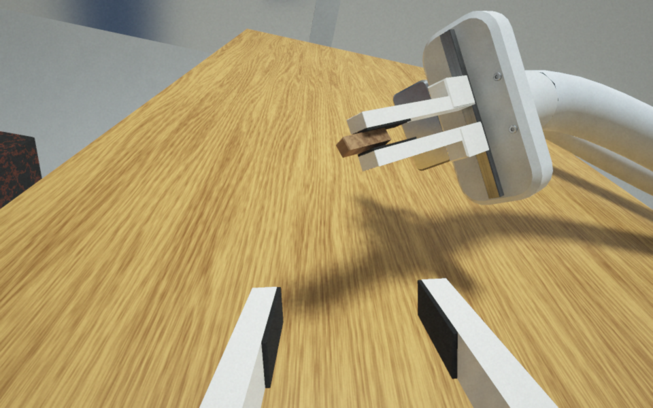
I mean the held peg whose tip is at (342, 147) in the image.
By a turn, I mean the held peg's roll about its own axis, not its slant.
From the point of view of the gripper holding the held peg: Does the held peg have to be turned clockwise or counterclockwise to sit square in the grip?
counterclockwise

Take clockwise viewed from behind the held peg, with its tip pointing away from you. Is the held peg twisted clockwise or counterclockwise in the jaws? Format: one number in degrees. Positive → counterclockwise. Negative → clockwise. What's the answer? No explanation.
-16

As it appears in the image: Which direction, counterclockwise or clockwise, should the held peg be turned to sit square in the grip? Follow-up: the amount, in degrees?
clockwise, 16°

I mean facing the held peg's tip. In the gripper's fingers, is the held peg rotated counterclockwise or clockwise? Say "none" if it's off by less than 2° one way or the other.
counterclockwise
